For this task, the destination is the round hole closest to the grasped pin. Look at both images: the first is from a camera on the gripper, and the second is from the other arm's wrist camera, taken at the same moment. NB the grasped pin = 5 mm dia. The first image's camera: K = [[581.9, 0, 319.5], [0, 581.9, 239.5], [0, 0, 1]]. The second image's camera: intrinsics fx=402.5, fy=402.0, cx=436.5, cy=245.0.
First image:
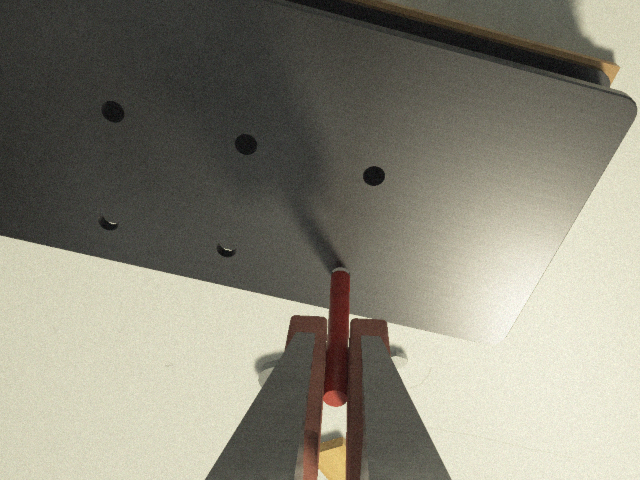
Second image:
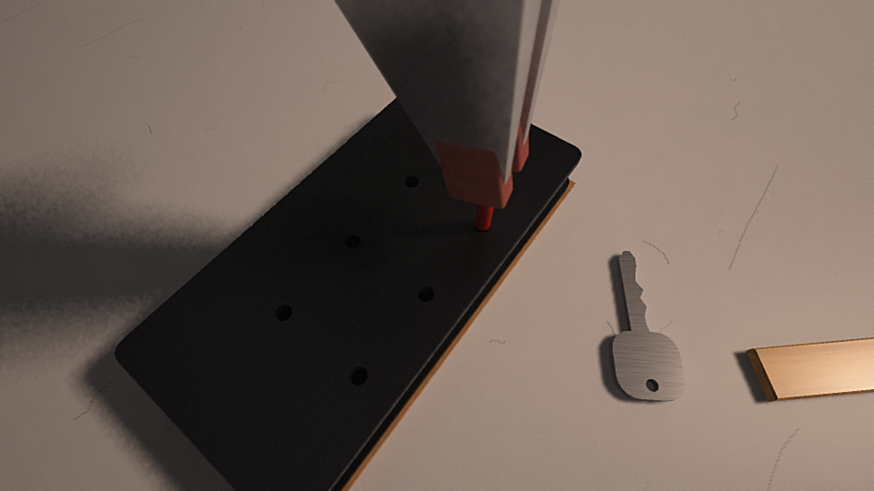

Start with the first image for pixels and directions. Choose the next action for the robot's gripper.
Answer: It's lined up and straight, so push it straight in.
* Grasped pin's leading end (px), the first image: (340, 277)
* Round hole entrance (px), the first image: (340, 275)
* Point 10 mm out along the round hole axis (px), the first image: (339, 299)
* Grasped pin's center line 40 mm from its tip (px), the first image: (335, 397)
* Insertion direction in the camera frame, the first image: [0.06, -0.56, 0.82]
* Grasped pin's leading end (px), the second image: (482, 224)
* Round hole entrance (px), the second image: (482, 225)
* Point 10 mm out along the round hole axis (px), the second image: (484, 209)
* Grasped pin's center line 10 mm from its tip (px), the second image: (485, 207)
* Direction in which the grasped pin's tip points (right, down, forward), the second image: [0.01, 0.47, 0.88]
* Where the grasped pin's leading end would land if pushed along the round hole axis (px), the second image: (482, 225)
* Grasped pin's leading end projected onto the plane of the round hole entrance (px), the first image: (340, 275)

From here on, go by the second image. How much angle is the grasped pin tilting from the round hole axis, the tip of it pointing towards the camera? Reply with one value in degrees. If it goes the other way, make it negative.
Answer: 0

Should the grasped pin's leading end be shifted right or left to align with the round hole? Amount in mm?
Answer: 0.0 mm
